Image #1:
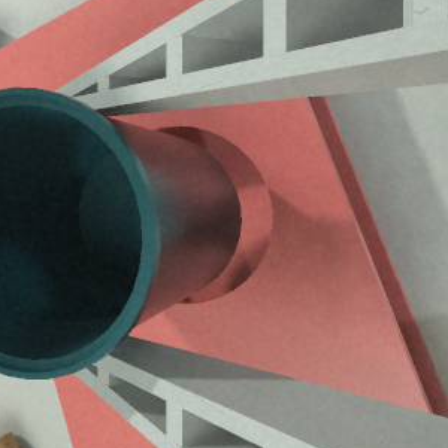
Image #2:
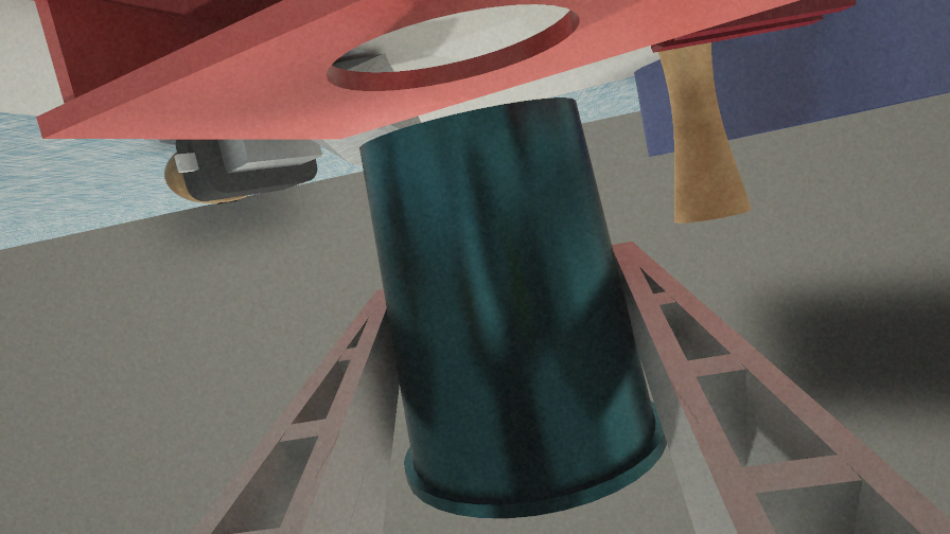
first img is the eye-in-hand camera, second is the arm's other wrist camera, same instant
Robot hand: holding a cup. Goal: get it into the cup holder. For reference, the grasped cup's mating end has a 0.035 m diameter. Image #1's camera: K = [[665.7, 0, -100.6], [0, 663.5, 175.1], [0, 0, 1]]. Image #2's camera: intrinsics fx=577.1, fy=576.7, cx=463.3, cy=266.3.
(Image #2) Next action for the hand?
It's lined up and straight, so guide it straight in.
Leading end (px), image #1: (152, 216)
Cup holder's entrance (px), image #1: (173, 214)
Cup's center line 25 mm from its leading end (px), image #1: (98, 222)
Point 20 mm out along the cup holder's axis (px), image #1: (136, 219)
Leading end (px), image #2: (467, 127)
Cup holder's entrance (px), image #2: (452, 55)
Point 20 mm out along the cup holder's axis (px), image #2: (478, 180)
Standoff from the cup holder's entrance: 11.4 mm
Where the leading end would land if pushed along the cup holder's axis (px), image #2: (452, 55)
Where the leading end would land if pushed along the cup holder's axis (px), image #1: (172, 213)
